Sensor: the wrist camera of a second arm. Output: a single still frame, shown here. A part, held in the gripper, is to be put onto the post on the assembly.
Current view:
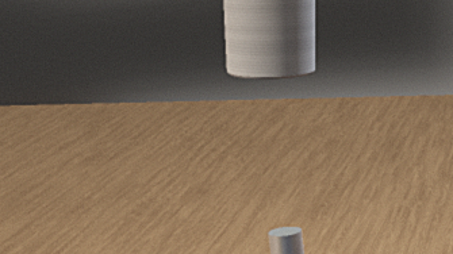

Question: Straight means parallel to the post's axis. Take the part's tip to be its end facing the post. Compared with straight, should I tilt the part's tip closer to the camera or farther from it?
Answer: Closer to the camera.

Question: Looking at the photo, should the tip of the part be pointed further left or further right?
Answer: It should be pointed further right.

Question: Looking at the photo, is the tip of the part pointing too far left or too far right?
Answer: It's pointing too far left.

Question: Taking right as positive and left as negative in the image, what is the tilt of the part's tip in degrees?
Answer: -5°

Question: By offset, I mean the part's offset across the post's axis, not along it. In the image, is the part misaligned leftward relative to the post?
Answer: No

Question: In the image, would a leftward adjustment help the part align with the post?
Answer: Yes
